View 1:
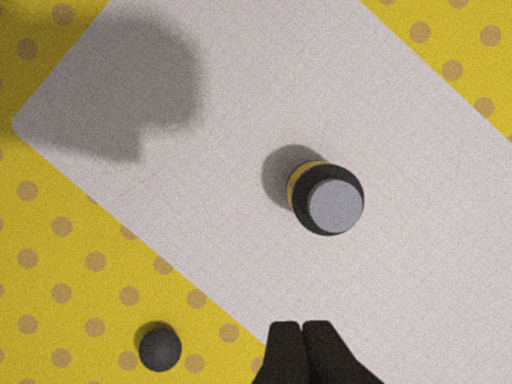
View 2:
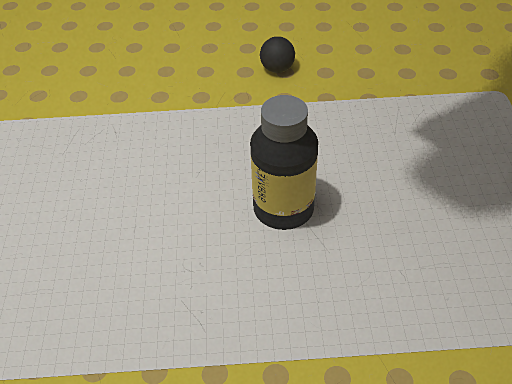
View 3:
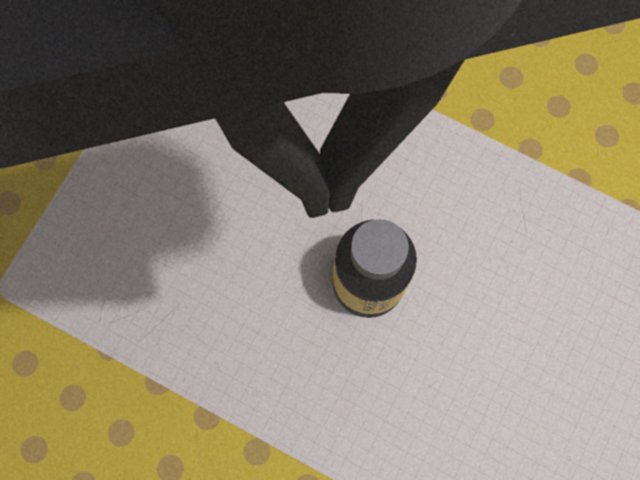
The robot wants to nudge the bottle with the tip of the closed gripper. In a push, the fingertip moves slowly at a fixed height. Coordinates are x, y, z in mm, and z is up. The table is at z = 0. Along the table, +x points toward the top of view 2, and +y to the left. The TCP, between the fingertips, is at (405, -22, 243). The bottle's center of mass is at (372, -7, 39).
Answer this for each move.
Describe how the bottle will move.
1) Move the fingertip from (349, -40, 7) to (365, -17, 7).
It slides along, and stays upright.
